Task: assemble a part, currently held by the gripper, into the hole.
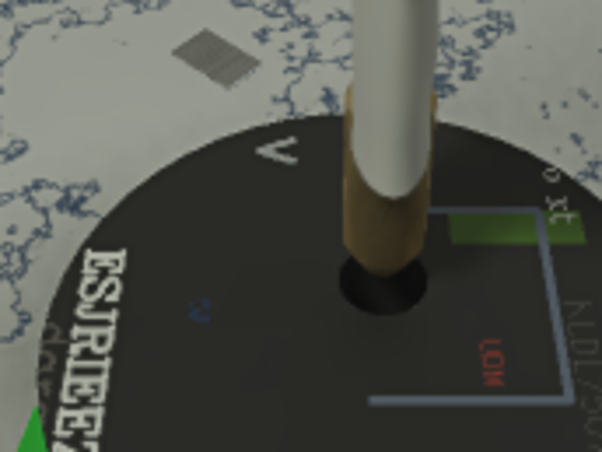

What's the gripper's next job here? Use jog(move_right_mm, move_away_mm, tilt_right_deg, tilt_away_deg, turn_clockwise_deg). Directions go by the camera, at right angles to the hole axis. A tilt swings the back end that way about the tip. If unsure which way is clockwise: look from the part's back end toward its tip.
jog(0.1, -0.1, 0, 0, 0)
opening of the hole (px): [383, 277]
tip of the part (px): [382, 260]
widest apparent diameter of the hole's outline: 88 px
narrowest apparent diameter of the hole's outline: 69 px
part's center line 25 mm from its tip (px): [393, 40]
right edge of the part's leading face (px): [403, 261]
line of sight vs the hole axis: 38 degrees
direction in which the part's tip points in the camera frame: [0.01, 0.70, 0.72]
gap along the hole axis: 2 mm
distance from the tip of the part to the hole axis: 0 mm
